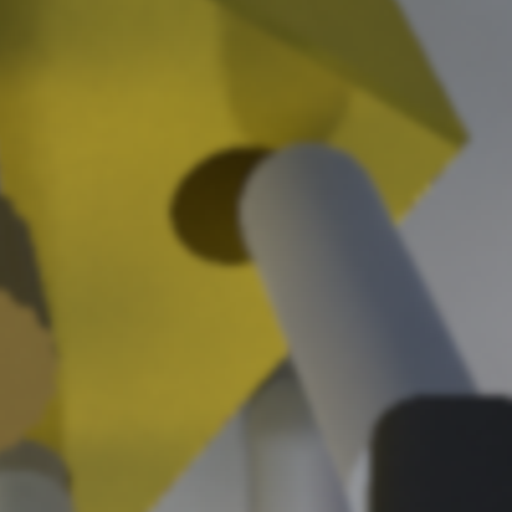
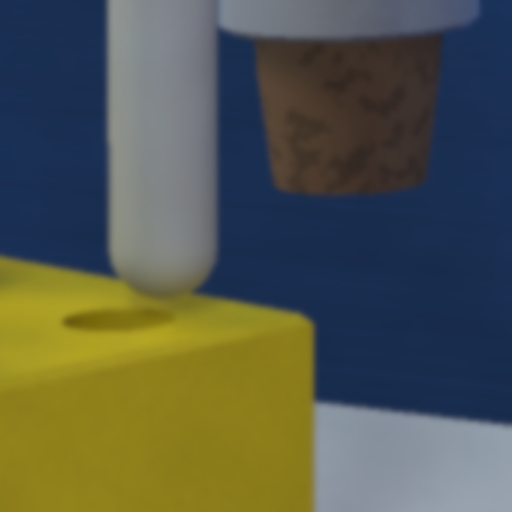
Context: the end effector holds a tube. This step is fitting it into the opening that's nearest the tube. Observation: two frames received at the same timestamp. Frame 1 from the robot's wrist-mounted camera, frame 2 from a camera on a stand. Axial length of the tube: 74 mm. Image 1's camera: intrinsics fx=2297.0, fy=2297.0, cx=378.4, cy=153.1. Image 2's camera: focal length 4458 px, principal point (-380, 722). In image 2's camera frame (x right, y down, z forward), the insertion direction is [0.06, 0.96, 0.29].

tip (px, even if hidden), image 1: (295, 178)
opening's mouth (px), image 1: (240, 206)
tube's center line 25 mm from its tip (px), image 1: (381, 370)
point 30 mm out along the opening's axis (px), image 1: (331, 459)
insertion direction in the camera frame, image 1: [-0.24, -0.52, 0.82]
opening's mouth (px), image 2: (118, 319)
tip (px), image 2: (163, 298)
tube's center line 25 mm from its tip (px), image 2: (162, 36)
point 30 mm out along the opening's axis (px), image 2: (110, 5)
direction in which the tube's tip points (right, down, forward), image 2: [0.03, 0.97, 0.25]
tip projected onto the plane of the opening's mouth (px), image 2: (163, 313)
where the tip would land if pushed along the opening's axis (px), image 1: (291, 168)

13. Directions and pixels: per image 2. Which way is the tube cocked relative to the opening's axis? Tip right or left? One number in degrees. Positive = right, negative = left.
-1.1

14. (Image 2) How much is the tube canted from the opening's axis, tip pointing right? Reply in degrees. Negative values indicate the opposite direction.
-1.1

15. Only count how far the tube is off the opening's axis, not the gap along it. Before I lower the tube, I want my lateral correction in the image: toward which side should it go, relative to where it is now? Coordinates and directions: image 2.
The left.

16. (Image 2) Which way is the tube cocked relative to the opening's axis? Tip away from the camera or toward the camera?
toward

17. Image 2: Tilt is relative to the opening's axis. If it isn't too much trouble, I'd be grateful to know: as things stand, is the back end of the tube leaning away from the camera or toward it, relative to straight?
Away

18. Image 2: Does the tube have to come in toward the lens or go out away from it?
in

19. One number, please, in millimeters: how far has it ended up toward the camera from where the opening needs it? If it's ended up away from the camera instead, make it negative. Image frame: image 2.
-2.1 mm

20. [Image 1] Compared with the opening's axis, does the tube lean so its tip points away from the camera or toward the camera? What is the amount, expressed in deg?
away, 1.9 deg

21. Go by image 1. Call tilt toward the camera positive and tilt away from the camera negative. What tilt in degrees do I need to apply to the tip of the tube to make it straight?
+1.9°
